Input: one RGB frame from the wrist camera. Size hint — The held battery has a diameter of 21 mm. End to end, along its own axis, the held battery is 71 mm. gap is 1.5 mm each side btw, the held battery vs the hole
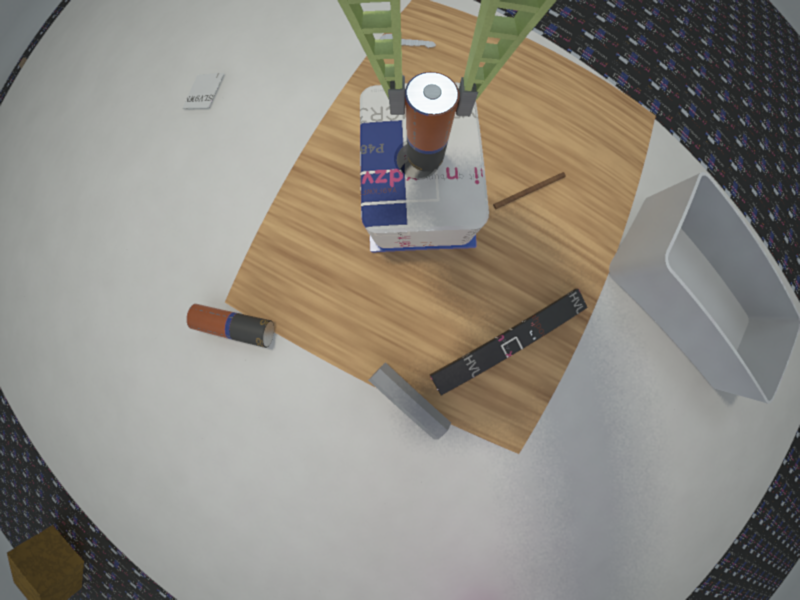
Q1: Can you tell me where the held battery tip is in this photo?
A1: (425, 154)
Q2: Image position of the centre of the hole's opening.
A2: (417, 158)
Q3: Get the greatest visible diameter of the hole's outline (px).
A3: 41 px
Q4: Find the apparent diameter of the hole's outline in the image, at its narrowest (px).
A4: 37 px
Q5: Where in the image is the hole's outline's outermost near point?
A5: (416, 177)
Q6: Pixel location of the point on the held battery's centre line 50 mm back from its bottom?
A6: (429, 115)
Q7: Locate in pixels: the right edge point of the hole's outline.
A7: (437, 159)
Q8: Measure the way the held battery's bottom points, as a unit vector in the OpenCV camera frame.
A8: [0.02, -0.05, 1.00]
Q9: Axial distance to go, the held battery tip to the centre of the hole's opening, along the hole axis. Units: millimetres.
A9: 3.6 mm
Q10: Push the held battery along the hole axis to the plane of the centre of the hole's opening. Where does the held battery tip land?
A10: (425, 157)
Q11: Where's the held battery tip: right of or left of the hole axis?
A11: right
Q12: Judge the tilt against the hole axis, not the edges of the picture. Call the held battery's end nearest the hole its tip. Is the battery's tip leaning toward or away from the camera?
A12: It's leaning away from the camera.
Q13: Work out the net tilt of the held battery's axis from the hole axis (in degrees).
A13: 3 degrees
